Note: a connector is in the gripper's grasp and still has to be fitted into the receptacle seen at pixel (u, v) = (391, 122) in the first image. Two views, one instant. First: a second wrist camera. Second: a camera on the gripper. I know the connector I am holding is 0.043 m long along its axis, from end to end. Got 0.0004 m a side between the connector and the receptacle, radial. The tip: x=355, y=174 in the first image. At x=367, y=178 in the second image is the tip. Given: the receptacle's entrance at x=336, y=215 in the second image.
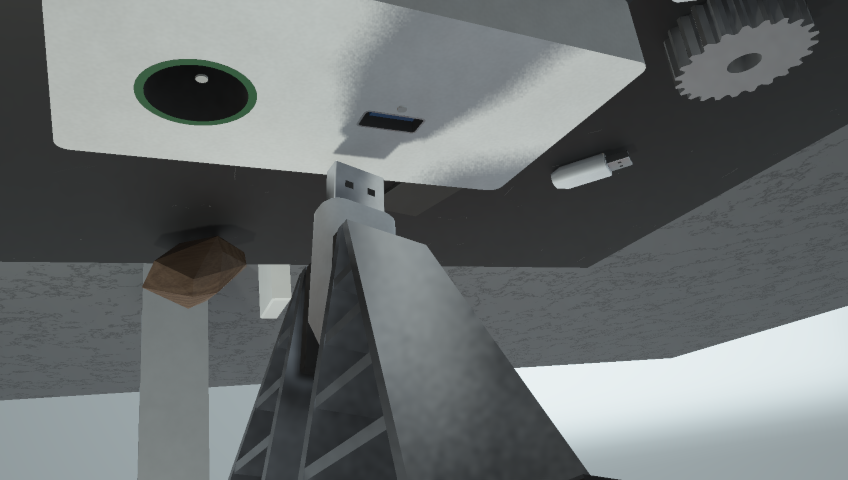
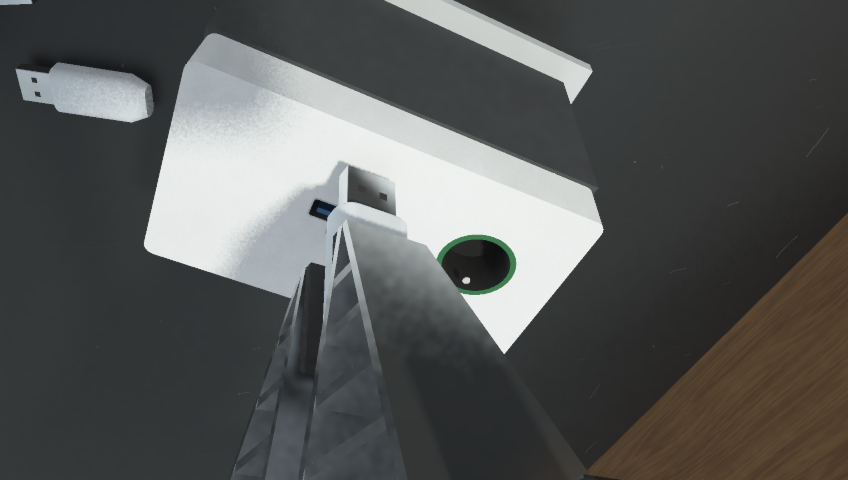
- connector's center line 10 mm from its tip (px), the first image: x=355, y=210
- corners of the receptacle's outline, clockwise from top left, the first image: x=366, y=111, x=424, y=119, x=413, y=132, x=357, y=124
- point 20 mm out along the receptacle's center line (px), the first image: x=402, y=211
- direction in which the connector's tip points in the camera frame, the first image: [-0.05, -0.81, 0.58]
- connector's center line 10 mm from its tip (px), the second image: x=367, y=214
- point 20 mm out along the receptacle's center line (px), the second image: x=324, y=270
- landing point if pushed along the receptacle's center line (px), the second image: x=369, y=168
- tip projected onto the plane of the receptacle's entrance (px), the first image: x=354, y=157
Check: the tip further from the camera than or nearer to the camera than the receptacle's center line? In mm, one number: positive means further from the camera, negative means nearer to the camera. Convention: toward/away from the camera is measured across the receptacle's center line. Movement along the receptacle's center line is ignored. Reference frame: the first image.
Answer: 13.5
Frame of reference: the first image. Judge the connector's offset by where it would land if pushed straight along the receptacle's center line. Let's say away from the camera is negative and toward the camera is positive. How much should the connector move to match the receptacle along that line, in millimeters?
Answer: +13.5 mm
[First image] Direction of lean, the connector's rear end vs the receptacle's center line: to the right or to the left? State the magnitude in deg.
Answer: left, 4°
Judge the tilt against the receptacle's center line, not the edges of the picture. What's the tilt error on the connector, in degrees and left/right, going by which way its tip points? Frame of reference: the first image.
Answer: 4° right
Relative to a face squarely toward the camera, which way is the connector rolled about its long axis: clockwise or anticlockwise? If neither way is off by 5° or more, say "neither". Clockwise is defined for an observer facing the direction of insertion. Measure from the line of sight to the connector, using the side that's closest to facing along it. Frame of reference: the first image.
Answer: clockwise
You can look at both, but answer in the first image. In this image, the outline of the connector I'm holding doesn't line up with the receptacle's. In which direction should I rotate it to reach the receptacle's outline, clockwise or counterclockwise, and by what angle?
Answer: Counterclockwise, 8°.
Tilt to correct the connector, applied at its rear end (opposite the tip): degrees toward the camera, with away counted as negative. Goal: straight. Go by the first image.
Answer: -15°
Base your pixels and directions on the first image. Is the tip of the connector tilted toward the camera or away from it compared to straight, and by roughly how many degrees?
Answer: Away from the camera, 15°
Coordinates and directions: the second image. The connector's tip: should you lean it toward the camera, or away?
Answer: away
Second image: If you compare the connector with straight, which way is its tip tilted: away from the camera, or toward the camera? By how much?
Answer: Toward the camera, 14 degrees
